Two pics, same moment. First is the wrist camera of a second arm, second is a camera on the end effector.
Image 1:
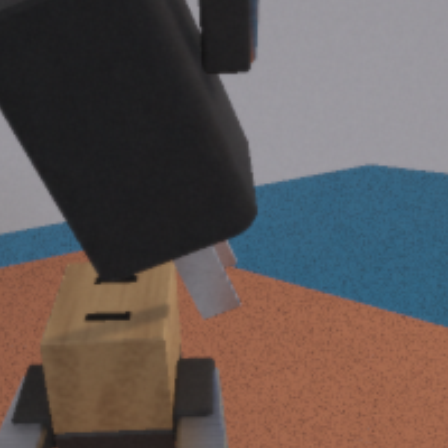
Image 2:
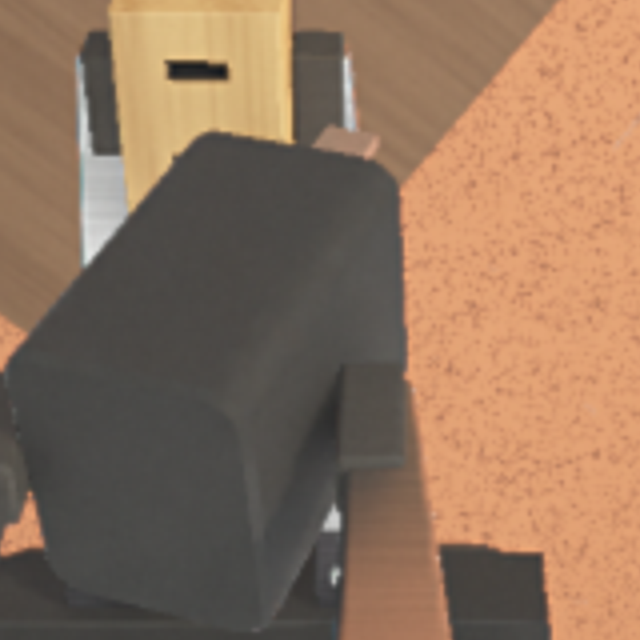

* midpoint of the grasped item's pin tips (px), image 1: (221, 289)
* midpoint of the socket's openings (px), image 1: (112, 297)
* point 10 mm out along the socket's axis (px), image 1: (106, 244)
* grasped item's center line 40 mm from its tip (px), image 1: (111, 72)
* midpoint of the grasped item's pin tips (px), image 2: (357, 178)
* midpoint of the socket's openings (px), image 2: (200, 118)
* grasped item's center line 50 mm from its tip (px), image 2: (168, 456)
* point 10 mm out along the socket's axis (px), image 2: (191, 159)
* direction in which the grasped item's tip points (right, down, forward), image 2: [0.32, -0.55, 0.77]
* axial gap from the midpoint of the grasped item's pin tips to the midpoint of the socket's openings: 4.0 mm
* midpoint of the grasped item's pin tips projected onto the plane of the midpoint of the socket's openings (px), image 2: (358, 161)
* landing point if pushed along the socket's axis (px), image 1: (222, 310)
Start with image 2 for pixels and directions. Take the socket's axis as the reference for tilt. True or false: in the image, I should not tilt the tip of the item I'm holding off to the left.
False
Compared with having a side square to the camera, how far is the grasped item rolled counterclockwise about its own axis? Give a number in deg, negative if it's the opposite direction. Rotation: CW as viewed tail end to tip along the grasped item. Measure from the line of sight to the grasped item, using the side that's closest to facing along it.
30
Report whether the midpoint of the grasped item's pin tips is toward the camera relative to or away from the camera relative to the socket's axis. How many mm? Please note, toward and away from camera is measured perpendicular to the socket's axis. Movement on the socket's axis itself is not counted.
away, 3.0 mm
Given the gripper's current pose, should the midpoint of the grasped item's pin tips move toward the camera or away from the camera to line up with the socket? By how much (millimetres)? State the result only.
toward, 3.0 mm
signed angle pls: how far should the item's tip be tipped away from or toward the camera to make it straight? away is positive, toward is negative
+8°
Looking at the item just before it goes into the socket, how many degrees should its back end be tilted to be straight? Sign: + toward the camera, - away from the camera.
+8°
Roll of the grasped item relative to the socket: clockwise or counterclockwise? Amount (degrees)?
counterclockwise, 2°
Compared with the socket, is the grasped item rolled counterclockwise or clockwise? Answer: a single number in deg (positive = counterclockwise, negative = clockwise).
2
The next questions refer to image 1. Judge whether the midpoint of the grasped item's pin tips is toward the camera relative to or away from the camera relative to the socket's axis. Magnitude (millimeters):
toward, 7.8 mm
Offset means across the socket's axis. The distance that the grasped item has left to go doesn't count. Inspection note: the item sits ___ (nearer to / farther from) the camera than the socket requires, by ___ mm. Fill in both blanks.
Nearer to, 7.8 mm
